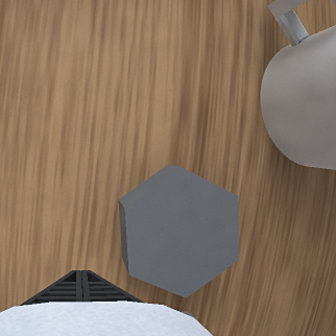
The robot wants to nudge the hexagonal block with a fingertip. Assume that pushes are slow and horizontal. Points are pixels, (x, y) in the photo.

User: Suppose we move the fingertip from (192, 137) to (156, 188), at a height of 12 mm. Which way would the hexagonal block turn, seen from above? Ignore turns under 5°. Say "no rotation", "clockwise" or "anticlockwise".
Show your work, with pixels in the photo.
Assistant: In the photo, it goes mostly down.
The center of mass is at (178, 229).
The push's line passes left of the center of mass.
Pushing down, left of the center of mass, turns it counterclockwise.
Answer: anticlockwise
